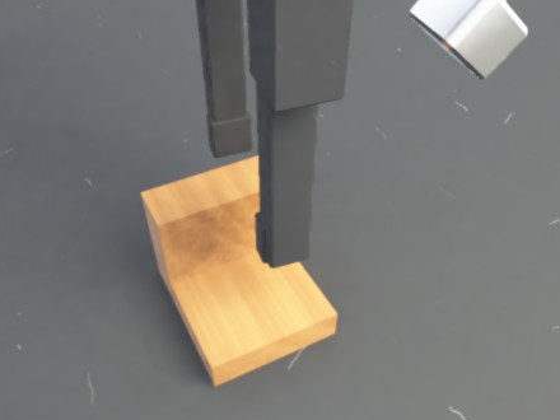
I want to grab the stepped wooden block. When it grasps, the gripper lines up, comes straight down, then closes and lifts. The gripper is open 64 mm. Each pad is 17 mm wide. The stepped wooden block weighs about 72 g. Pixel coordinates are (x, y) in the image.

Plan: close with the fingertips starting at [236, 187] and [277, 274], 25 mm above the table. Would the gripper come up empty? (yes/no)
no
